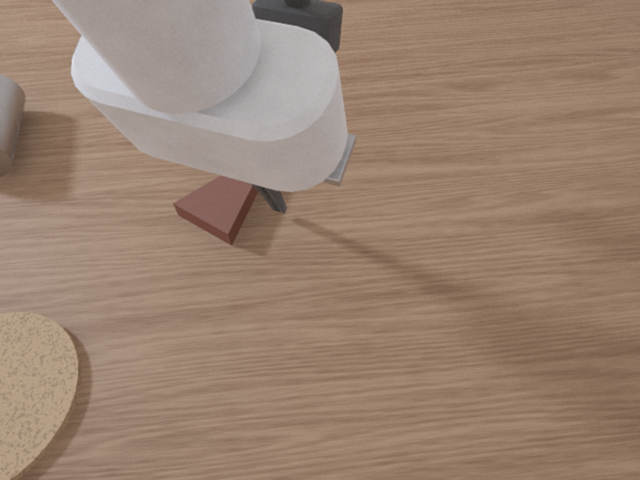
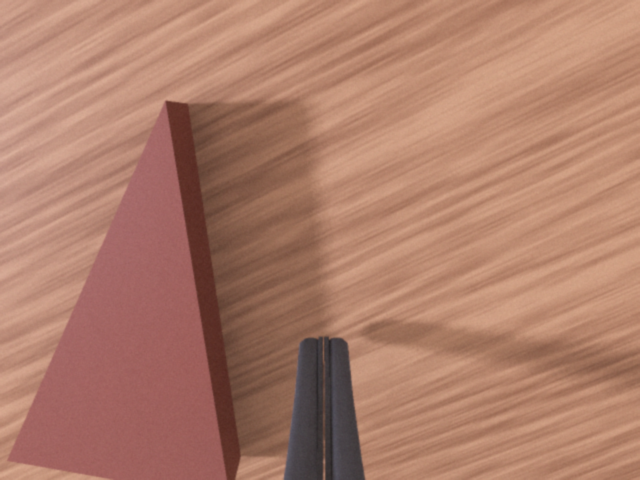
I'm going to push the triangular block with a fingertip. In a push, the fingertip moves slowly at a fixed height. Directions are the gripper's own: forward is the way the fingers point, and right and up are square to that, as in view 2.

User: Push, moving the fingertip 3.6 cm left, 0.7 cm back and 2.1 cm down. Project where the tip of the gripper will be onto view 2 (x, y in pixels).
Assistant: [152, 440]

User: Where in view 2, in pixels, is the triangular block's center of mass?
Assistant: [145, 356]

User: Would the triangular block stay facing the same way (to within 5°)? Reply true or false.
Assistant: false
